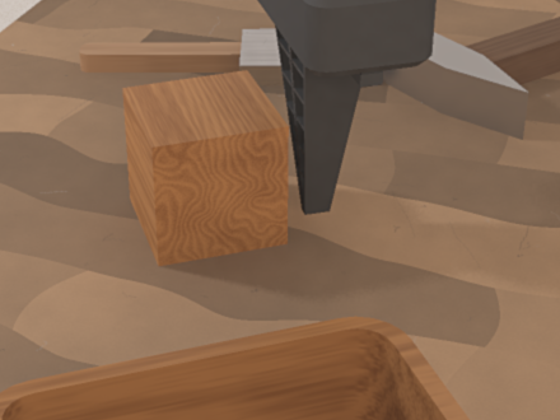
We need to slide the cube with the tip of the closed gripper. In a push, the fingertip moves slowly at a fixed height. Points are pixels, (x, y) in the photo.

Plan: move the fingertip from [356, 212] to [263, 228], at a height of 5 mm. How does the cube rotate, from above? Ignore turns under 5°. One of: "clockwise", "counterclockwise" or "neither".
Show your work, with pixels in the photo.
In the photo, it goes mostly left.
The center of mass is at [204, 165]. Projected to the push's height, it's at [205, 211].
The push's line passes below the center of mass.
Pushing left, below the center of mass, turns it clockwise.
Answer: clockwise
